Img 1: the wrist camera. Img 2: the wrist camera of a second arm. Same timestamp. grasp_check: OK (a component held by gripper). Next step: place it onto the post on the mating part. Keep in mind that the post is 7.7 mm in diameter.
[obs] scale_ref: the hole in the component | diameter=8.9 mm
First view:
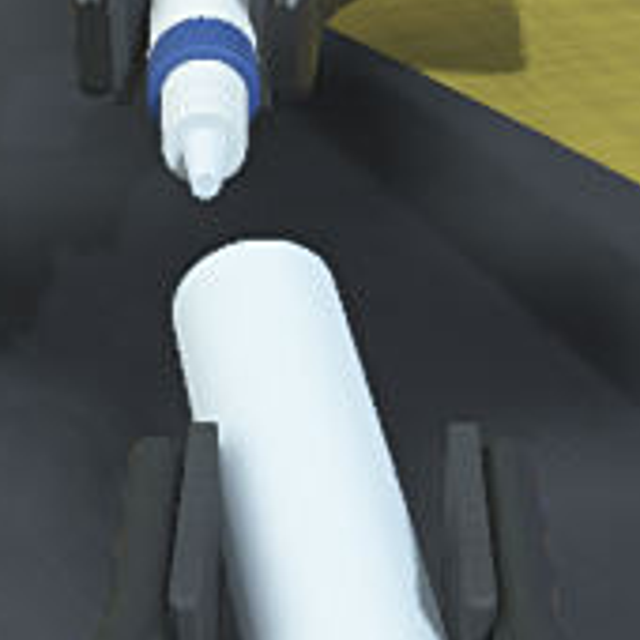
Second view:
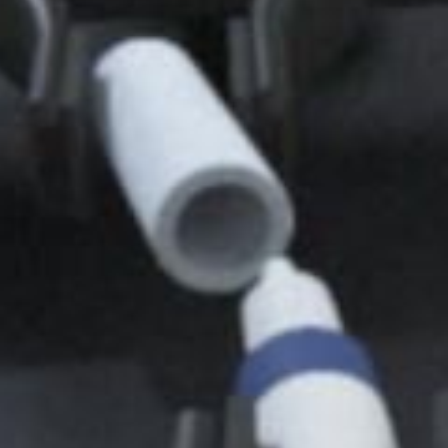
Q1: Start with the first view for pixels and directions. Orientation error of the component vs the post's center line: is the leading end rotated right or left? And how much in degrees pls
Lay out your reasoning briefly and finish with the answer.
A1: Leading end at [253, 302]
30 mm back along its center line: [333, 604]
If it were straight, that would be at [271, 574]
The difference has a component of 62.1 px right
At about 15.83 px/mm, that's 62.1 / 15.83 = 3.9 mm
Its tail end leans asin(3.9 / 30) = 7° that way, so its leading end points left
Final answer: Left, 7°
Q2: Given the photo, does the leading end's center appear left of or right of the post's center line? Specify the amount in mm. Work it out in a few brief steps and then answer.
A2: Leading end at [253, 302], post at [205, 185]
Gap along the axis ≈ 13.0 mm
Pushed straight on, it lands at [248, 214]
Its miss has a component of 41.2 px right
Scale that way ≈ 12.2 px/mm
Offset = 41.2 / 12.2 = 3.4 mm
Final answer: Right, 3.4 mm
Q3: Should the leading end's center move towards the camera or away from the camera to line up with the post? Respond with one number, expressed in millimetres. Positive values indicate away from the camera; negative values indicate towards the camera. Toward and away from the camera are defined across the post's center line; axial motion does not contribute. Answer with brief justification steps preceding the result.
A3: The first view: leading end at [253, 302], post at [205, 185]
The second view: leading end at [223, 229], post at [277, 271]
Let g be the gap along the axis, d the offset away from the first view's camera, and s the offset to the right in the first view
s ≈ 3.4 mm
In the first view it looks 9.0 mm out along the axis: 0.5 g + 0.86 d - 0.02 s = 9.0
In the second view it looks 4.8 mm out along the axis: 0.52 g - 0.84 d + 0.15 s = 4.8
Solving: g = 13.0 mm, d = 3.0 mm
Final answer: -3.0
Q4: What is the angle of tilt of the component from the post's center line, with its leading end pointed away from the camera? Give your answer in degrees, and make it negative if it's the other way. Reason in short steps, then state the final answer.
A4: If it were straight, the component would be seen about 34° from end-on
It's seen about 41° from end-on
Its tail end leans 41 - 34 = 7° away from the camera, so its leading end points towards the camera
Final answer: -7
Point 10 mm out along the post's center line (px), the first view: [207, 251]
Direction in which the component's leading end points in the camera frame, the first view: [-0.19, -0.72, 0.66]
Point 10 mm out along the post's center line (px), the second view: [263, 212]
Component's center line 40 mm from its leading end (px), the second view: [144, 96]
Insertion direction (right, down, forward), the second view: [0.15, 0.63, -0.77]
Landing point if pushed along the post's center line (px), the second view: [238, 305]
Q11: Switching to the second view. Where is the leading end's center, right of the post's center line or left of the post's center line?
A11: Left
